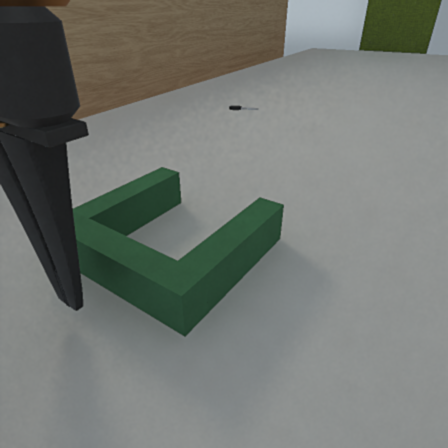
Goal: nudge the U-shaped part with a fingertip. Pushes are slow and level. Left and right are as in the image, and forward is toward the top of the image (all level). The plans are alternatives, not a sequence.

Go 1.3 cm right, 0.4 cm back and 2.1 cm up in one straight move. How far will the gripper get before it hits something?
All the way

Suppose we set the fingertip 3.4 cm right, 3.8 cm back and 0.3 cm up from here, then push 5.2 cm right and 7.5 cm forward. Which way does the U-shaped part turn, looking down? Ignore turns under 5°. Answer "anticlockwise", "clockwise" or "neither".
anticlockwise

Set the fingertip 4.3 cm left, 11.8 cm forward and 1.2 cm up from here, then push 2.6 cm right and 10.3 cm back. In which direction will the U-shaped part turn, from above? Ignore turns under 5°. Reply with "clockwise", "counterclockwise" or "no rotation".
counterclockwise
